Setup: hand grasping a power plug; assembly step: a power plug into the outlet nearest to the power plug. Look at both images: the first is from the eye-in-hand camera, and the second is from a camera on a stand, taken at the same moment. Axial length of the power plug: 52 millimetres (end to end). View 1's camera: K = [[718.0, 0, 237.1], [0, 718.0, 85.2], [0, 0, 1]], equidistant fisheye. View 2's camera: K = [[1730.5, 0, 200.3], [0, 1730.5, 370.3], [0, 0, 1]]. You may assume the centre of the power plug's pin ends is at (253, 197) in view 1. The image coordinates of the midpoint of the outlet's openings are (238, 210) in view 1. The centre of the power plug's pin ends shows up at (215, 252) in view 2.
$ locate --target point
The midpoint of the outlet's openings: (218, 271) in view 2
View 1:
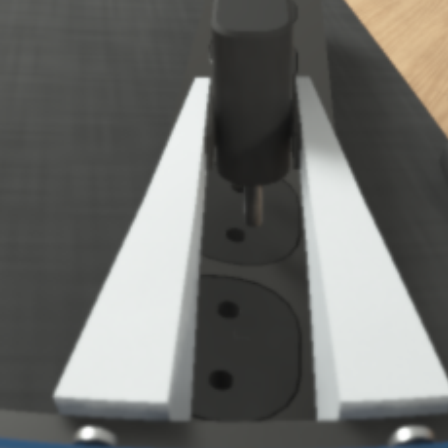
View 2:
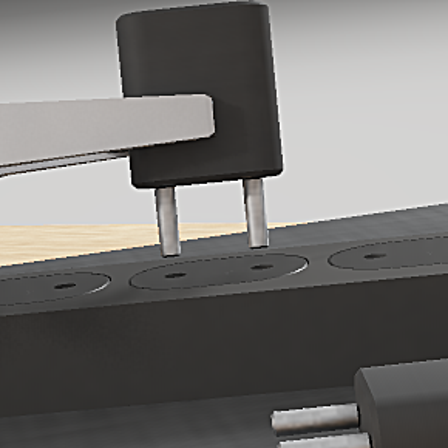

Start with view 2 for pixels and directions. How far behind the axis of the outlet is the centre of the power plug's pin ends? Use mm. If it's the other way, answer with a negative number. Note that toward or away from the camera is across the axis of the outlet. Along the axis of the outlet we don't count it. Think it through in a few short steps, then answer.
View 2: lower end at (215, 252), outlet at (218, 271)
View 1: lower end at (253, 197), outlet at (238, 210)
Let g be the gap along the axis, d the offset away from view 2's camera, and s the offset to the right in view 2
s ≈ -0.3 mm
In view 2 it looks 4.0 mm out along the axis: 0.98 g + 0.18 d = 4.0
In view 1 it looks 3.0 mm across the axis (right is positive): -0.99 d - 0.14 s = 3.0
Solving: g = 4.6 mm, d = -3.0 mm
Final answer: -3.0
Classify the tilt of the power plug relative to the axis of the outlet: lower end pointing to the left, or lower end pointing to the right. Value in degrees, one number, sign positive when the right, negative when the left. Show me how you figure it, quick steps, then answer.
Lower end at (215, 252)
50 mm back along its center line: (192, 18)
If it were straight, that would be at (189, 17)
The difference has a component of 3.1 px to the right
At about 4.74 px/mm, that's 3.1 / 4.74 = 0.7 mm
Its top leans asin(0.7 / 50) = 1° that way, so its lower end points to the left
Final answer: -1
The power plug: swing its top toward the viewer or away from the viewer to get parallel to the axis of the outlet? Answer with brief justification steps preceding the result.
If it were straight, the power plug would be seen about 80° from end-on
It's seen about 90° from end-on
Its top leans 90 - 80 = 10° away from the viewer, so its lower end points toward the viewer
Final answer: toward
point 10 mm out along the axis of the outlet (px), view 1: (244, 178)
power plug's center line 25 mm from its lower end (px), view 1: (252, 110)
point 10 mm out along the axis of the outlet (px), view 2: (213, 225)
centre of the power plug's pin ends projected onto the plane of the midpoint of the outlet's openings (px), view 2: (217, 273)
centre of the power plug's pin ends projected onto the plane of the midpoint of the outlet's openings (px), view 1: (250, 212)
